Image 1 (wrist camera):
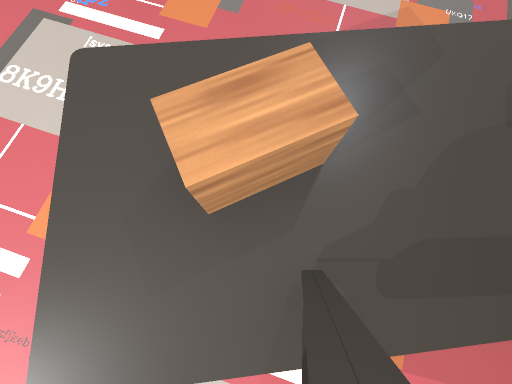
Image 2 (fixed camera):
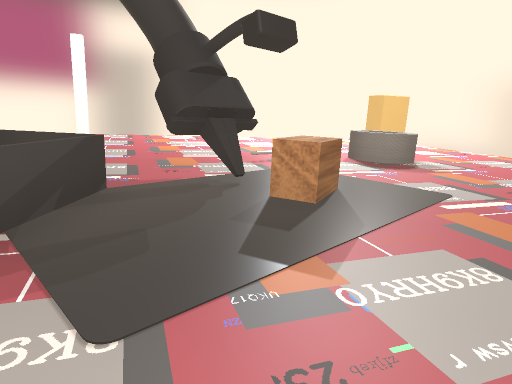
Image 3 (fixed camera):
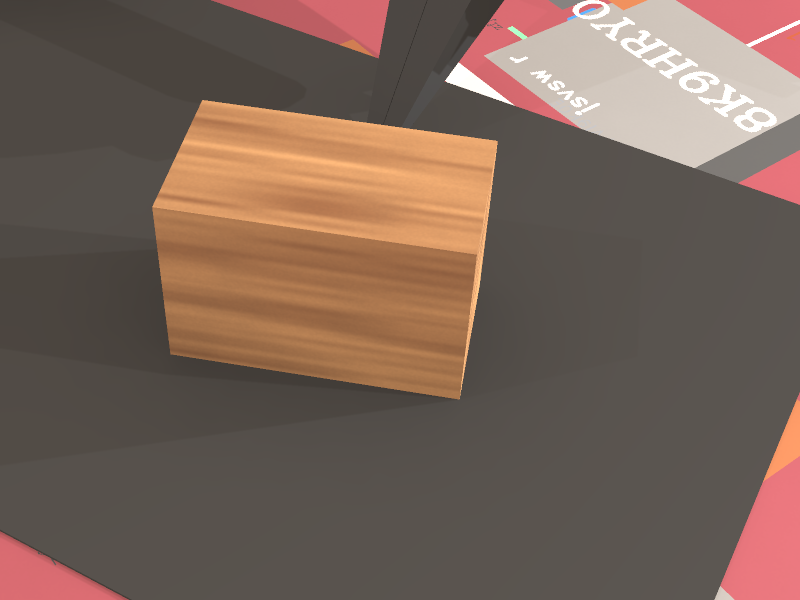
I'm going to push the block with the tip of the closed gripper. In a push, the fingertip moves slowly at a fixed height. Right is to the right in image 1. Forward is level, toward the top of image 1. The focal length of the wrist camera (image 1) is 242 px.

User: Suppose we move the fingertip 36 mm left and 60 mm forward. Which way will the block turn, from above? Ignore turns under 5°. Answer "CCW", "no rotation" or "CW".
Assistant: CW

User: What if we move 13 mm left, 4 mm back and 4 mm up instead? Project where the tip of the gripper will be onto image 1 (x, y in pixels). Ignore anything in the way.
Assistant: (286, 282)

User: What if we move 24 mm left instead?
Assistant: (262, 272)
